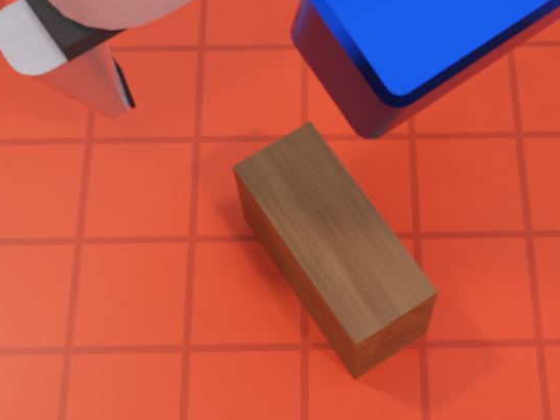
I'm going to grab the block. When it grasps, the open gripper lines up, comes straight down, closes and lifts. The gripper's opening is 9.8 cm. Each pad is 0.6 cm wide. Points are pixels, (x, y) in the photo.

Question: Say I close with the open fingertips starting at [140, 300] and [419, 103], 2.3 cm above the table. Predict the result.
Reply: It's held firmly, and lifts cleanly.
